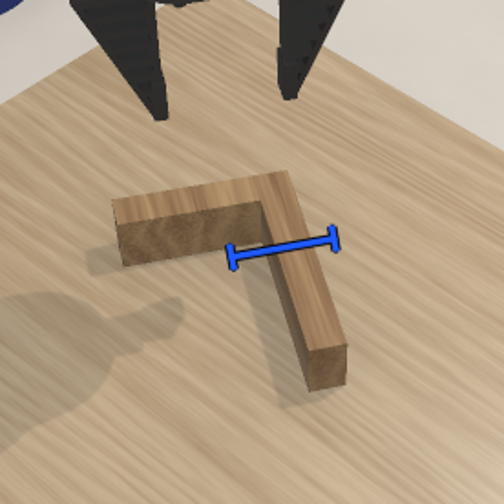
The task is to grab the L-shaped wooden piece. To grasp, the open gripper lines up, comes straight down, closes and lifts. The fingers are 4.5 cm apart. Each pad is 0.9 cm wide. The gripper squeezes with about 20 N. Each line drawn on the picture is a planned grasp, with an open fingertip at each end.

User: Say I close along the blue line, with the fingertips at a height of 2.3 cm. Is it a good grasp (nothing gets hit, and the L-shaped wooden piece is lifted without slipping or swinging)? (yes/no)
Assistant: yes
